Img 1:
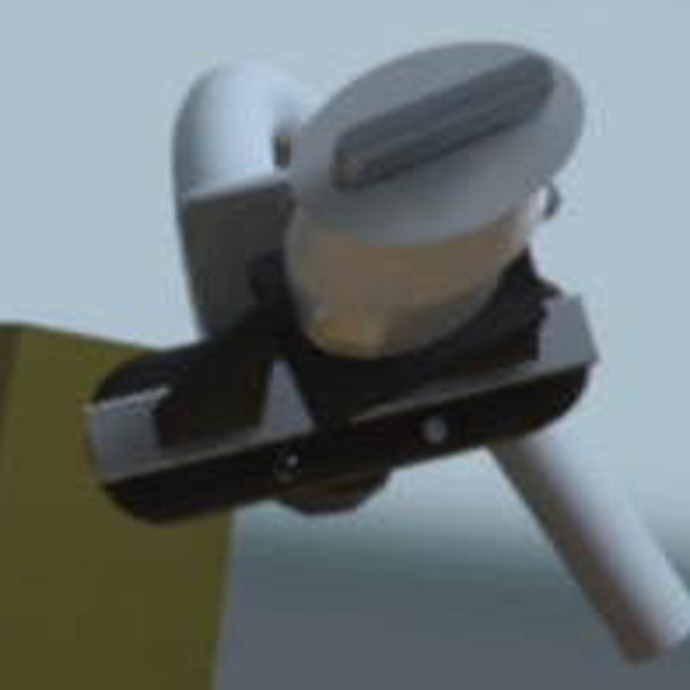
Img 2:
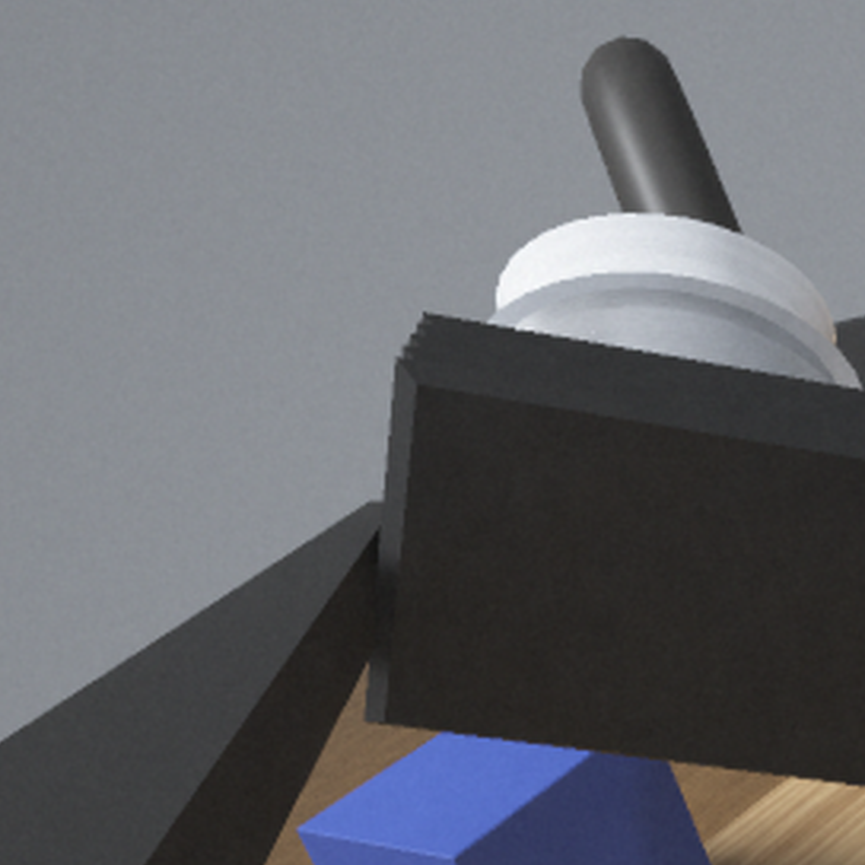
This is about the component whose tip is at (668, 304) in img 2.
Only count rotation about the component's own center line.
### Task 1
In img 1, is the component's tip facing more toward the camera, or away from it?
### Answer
Toward
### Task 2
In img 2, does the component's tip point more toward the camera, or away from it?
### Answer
Away
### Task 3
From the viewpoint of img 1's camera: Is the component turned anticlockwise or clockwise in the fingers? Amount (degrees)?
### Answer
10.9 degrees anticlockwise
